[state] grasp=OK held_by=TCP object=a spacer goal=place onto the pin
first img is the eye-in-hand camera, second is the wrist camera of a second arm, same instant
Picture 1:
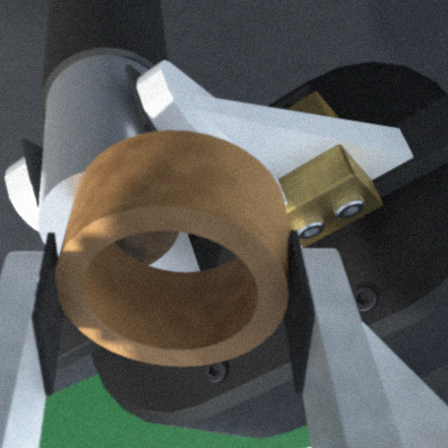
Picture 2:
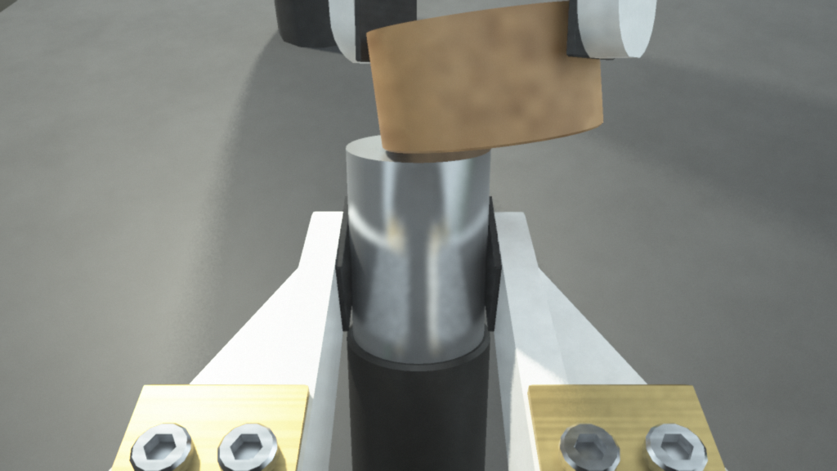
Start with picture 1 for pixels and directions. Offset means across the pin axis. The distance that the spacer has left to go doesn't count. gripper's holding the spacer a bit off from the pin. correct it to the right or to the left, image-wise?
to the left

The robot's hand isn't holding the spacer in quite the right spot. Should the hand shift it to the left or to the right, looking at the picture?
It should shift it to the left.

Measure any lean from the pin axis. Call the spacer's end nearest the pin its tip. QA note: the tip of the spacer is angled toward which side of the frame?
Right

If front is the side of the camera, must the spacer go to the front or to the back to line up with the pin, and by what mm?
To the back, 2.7 mm.

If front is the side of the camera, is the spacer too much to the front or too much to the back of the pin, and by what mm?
Too much to the front, 2.7 mm.
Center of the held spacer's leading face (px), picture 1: [179, 216]
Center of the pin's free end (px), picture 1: [110, 224]
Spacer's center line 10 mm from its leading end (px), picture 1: [173, 268]
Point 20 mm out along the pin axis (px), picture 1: [112, 333]
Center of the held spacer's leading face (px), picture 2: [490, 134]
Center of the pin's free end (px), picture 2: [418, 146]
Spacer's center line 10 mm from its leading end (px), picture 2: [482, 56]
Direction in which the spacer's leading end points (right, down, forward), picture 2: [0.13, 0.96, 0.25]
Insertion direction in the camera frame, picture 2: [0.00, 0.94, 0.34]
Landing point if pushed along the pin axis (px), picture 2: [489, 151]
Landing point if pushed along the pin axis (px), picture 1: [178, 205]
